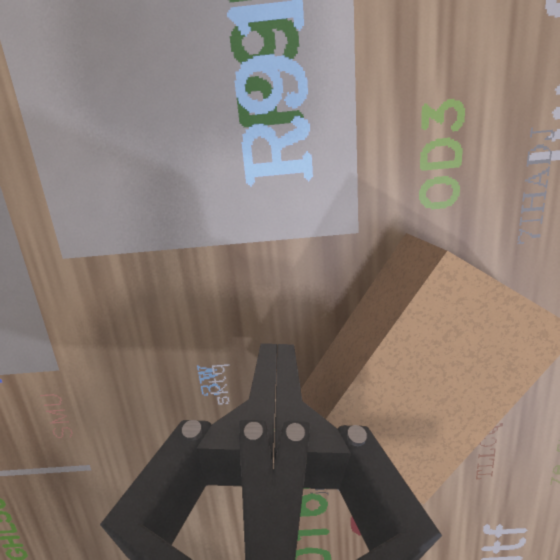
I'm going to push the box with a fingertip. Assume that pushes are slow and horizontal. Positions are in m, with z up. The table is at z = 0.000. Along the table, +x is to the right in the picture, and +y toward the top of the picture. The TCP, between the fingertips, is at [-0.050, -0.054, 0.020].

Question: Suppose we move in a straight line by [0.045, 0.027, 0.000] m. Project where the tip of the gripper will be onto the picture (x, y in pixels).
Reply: [417, 289]

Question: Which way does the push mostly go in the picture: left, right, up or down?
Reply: right

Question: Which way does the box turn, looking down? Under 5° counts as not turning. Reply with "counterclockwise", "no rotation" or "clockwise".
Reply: clockwise
